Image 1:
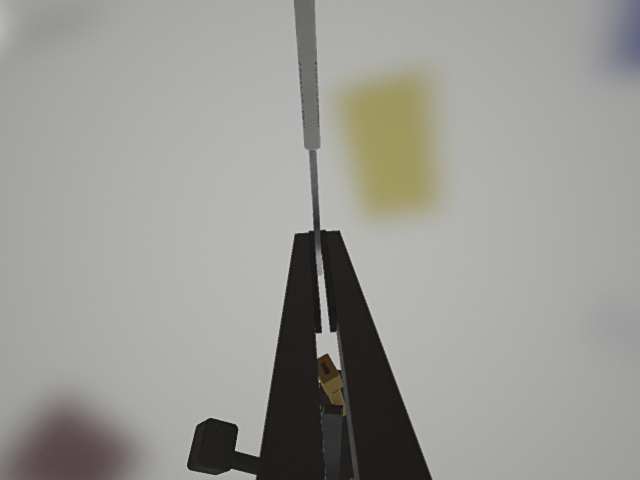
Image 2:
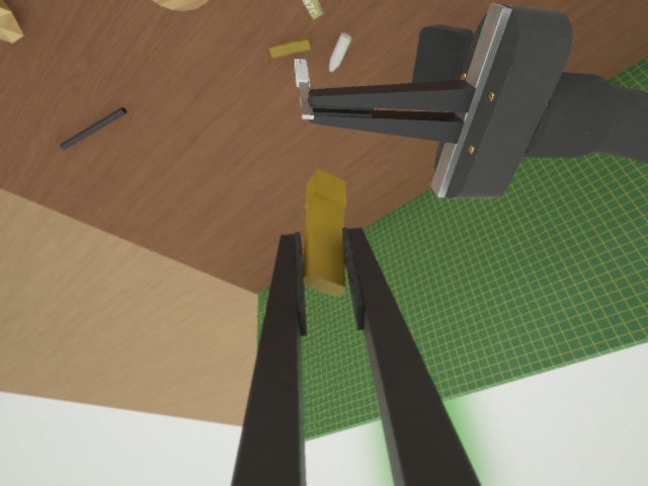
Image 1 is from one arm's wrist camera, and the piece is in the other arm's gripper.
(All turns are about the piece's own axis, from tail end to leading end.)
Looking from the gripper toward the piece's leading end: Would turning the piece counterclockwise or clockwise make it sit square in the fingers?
counterclockwise
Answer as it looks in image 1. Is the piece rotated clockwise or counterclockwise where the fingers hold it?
counterclockwise
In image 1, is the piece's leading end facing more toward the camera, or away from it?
toward
